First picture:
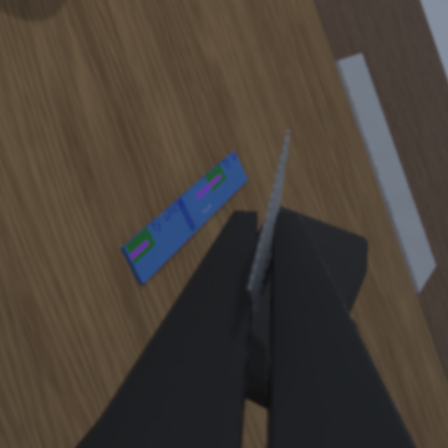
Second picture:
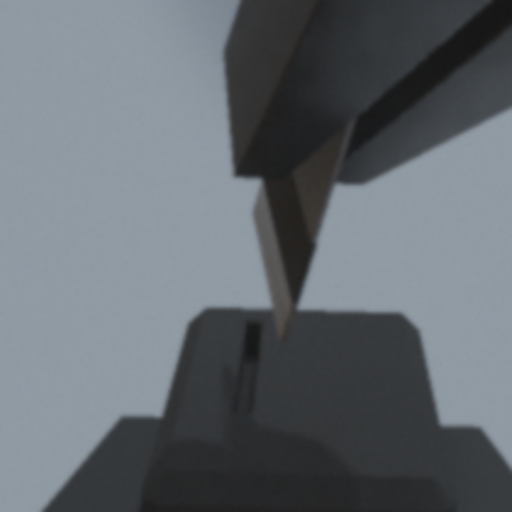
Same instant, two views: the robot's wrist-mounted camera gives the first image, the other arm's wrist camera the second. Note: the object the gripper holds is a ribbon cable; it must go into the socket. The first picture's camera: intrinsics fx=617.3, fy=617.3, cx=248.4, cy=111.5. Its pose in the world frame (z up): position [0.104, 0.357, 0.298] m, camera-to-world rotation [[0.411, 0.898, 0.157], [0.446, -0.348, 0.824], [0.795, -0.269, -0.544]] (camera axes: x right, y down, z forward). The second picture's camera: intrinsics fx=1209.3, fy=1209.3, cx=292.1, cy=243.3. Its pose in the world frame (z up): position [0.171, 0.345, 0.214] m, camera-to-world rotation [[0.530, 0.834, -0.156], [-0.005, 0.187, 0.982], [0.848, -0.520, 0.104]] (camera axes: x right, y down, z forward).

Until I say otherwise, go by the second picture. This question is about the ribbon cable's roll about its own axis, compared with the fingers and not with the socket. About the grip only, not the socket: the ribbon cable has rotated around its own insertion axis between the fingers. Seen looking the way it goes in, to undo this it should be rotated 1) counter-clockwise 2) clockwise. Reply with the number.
1

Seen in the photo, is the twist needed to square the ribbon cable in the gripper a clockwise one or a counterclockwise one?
It's a counterclockwise twist.

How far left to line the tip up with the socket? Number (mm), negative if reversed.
1.7

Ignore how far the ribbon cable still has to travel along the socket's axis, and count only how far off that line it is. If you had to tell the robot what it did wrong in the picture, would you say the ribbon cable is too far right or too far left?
I'd say it's too far right.

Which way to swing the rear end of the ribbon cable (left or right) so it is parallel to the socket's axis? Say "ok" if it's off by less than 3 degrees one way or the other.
left

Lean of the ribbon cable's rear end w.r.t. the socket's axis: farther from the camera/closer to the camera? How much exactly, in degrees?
14 degrees closer

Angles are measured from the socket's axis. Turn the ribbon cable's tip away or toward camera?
toward

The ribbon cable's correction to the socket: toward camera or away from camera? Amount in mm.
Away from camera, 3.6 mm.

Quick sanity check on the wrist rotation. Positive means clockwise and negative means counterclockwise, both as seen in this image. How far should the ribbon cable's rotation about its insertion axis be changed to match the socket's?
11°

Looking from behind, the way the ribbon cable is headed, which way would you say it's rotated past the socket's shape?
Counterclockwise.
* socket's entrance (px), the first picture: [269, 269]
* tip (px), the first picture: [265, 265]
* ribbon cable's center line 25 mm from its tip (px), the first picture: [267, 245]
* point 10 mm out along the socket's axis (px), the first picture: [265, 249]
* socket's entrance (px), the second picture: [248, 362]
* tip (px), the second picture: [268, 272]
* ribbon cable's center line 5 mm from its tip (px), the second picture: [281, 226]
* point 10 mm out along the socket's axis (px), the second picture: [249, 263]
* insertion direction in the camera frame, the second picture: [-0.02, 0.95, 0.30]
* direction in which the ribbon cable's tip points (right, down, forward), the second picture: [-0.25, 0.83, 0.50]
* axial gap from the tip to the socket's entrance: 10.4 mm
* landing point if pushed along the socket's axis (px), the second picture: [266, 377]
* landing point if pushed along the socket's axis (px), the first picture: [270, 286]

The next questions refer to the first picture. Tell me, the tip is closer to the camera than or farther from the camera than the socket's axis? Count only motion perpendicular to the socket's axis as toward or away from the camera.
closer

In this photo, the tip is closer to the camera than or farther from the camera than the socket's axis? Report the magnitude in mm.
3.9 mm closer
